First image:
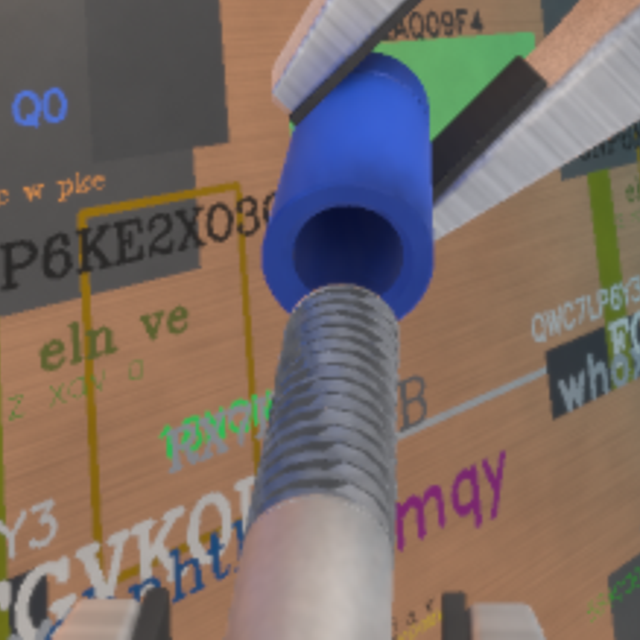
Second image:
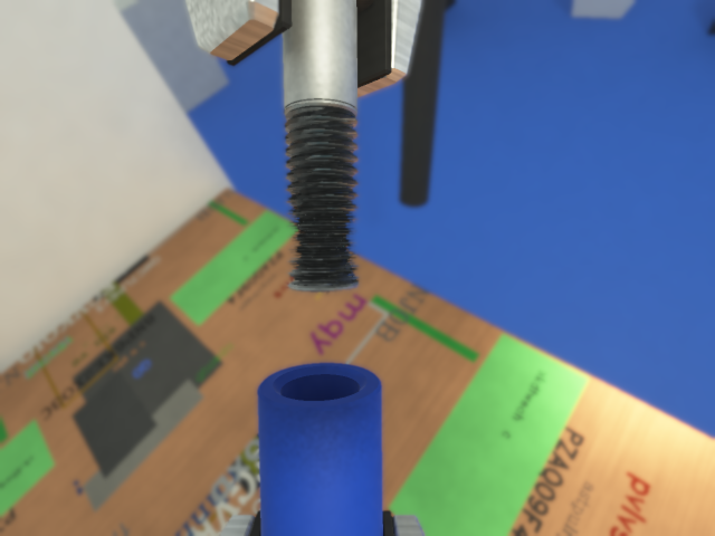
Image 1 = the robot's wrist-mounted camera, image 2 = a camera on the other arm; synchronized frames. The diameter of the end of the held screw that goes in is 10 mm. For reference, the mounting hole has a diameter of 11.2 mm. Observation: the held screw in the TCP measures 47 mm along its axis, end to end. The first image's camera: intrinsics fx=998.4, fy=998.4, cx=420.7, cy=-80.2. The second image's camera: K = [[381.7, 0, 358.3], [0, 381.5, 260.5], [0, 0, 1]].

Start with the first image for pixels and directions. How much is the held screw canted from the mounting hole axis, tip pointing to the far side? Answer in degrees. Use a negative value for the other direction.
0

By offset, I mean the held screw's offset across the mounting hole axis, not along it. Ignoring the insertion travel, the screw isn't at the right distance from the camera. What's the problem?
It's too close to the camera.

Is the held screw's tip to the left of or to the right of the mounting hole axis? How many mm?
0 mm
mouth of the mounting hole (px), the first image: (347, 261)
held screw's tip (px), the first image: (342, 331)
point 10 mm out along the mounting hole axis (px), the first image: (340, 323)
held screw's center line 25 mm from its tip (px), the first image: (314, 585)
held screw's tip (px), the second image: (324, 287)
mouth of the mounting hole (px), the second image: (320, 381)
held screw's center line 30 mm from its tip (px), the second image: (320, 60)
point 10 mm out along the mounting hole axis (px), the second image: (319, 311)
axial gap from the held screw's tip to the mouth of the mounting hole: 14 mm
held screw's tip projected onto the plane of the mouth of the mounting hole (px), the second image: (325, 385)
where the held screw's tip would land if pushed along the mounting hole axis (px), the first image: (352, 245)

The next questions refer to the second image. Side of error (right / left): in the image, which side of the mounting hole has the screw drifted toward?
Right

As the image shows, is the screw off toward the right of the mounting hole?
Yes

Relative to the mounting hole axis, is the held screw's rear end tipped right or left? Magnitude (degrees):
0°

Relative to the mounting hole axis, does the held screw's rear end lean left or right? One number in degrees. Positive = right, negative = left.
0
